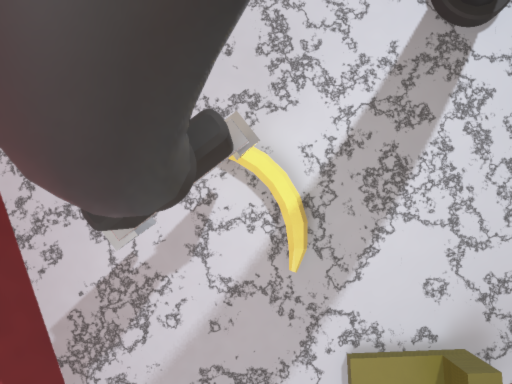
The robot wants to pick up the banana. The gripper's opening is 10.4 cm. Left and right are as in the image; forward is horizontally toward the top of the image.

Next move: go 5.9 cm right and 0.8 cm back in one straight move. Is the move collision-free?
Yes
